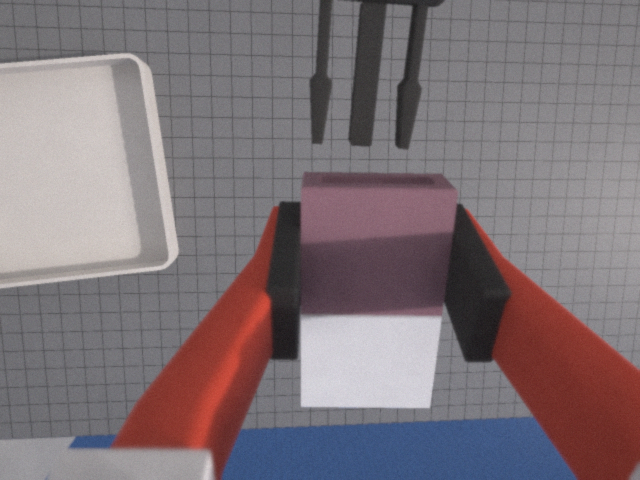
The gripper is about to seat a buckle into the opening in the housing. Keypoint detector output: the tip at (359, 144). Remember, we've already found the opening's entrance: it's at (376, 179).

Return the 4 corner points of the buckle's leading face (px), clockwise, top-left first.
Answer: (311, 139), (404, 144), (409, 149), (311, 143)

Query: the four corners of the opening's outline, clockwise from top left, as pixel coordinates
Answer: (319, 175), (430, 177), (436, 184), (319, 182)

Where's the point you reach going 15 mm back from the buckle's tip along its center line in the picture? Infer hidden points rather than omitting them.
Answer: (366, 76)

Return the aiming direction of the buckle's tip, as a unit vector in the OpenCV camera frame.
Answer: [-0.07, 0.92, 0.39]

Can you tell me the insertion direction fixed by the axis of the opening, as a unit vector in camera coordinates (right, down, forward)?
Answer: [-0.01, 0.92, 0.38]

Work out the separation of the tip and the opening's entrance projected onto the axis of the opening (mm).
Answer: 6.4

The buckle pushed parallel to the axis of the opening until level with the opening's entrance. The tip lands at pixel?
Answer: (358, 171)

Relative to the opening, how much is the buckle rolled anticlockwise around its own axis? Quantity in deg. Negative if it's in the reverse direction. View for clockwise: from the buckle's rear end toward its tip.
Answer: 2

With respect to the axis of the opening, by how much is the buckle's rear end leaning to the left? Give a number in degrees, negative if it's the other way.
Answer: -3

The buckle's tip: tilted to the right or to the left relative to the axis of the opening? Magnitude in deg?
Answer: 3° left

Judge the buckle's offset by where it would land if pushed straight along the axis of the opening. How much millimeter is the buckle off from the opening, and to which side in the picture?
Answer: 4.3 mm to the left

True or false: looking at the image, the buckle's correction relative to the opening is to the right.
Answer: True

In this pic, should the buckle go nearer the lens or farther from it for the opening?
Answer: Nearer

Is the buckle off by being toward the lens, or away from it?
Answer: Away from the lens, 7.1 mm.
